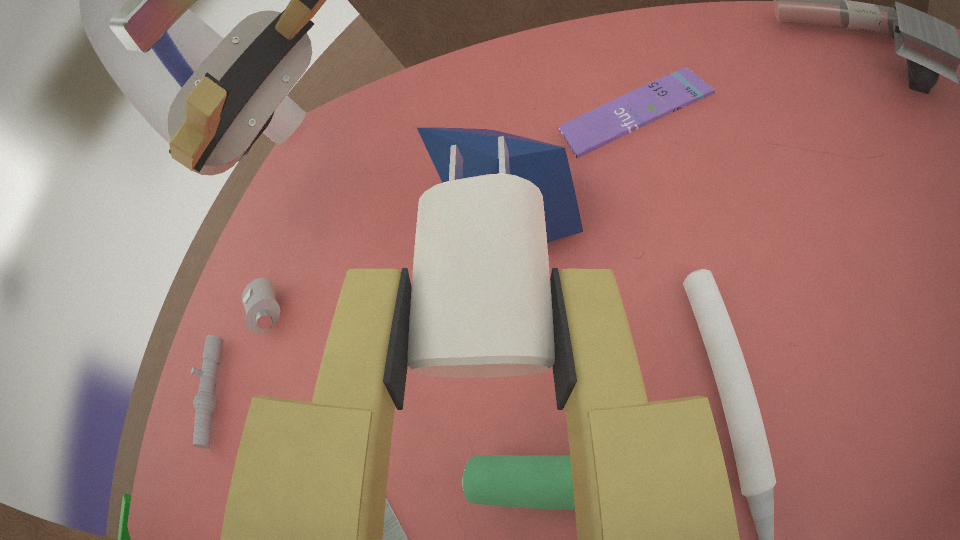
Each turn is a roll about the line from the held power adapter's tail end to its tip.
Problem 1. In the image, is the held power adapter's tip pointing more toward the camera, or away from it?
Away
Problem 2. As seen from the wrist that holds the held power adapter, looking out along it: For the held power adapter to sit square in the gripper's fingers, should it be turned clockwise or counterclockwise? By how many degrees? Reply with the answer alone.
15.1° clockwise
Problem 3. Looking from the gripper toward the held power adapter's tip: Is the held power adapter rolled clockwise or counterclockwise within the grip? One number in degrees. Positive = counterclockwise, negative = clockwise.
+15.1
